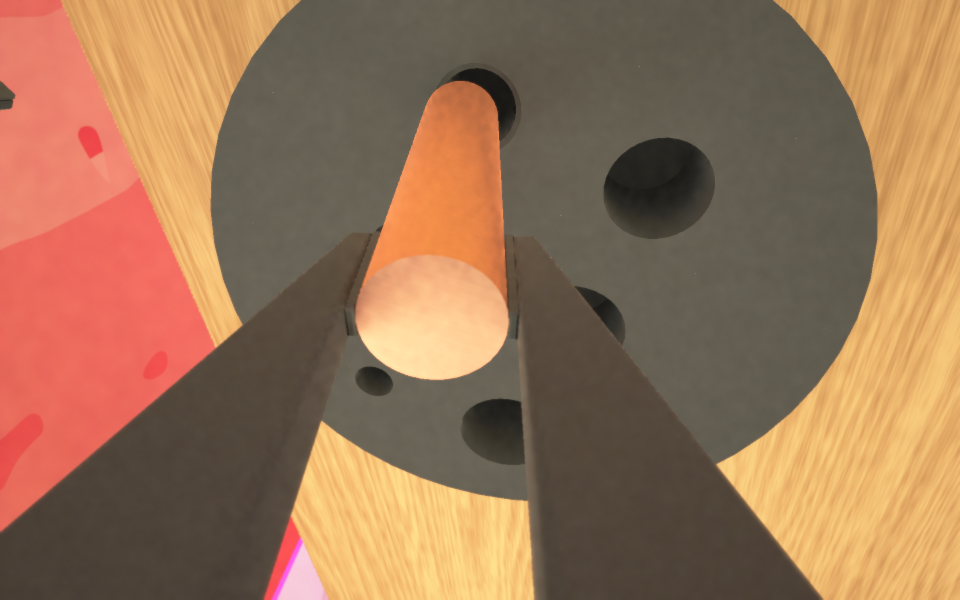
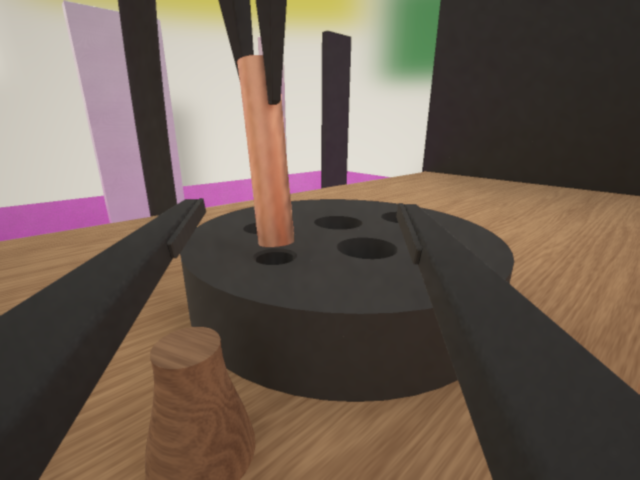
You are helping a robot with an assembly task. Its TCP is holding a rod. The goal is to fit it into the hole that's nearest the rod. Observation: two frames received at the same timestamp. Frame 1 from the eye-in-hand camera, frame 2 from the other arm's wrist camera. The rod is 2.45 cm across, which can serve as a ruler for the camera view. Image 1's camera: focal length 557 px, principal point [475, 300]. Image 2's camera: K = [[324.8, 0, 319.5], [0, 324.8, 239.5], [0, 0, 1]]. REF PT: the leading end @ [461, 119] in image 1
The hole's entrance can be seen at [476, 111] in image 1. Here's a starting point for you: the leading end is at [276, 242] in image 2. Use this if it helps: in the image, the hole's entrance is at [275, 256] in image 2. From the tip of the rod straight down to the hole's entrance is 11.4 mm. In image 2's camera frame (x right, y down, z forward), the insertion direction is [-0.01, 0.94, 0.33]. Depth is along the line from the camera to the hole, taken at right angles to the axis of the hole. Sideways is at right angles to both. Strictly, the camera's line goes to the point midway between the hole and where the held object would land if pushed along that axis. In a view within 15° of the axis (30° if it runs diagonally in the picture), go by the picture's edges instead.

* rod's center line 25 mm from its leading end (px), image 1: [457, 144]
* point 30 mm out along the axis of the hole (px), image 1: [461, 137]
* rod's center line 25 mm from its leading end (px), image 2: [273, 206]
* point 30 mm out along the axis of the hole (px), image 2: [273, 215]
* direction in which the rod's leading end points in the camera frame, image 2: [0.07, 0.97, 0.23]
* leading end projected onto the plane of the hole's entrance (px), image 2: [277, 257]
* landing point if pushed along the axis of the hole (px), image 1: [466, 110]

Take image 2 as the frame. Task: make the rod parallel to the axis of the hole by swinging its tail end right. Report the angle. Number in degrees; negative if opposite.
3.4

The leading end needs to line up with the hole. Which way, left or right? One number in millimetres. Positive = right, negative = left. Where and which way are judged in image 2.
-1.6

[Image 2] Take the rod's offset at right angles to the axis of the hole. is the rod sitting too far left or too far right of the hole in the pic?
too far right

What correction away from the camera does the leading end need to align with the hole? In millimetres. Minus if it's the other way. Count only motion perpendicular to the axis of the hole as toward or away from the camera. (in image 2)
2.9

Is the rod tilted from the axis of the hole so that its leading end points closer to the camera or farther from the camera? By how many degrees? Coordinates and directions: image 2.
7.0° closer

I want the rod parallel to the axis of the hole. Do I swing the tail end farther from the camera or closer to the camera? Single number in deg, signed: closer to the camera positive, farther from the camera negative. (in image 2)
7.0
